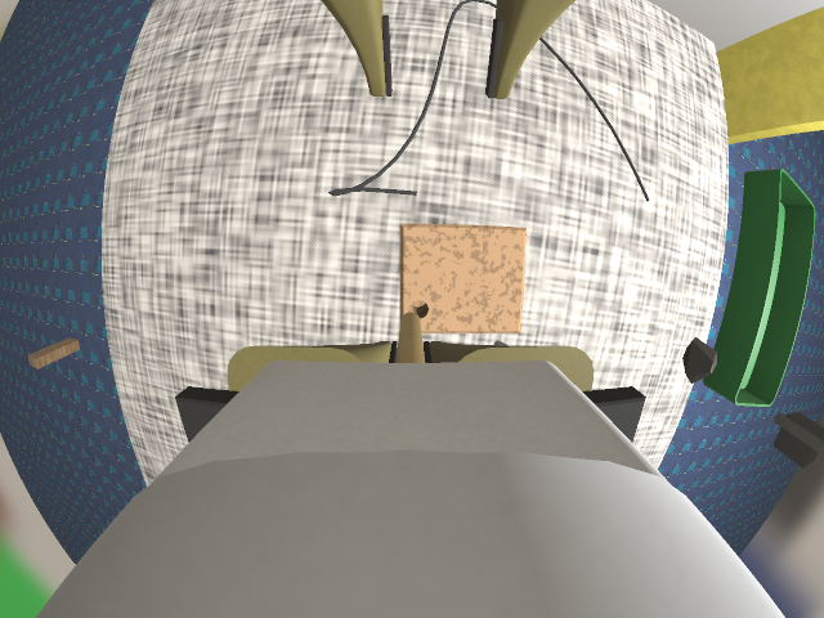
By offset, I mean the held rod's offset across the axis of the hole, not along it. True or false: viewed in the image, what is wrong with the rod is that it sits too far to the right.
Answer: False
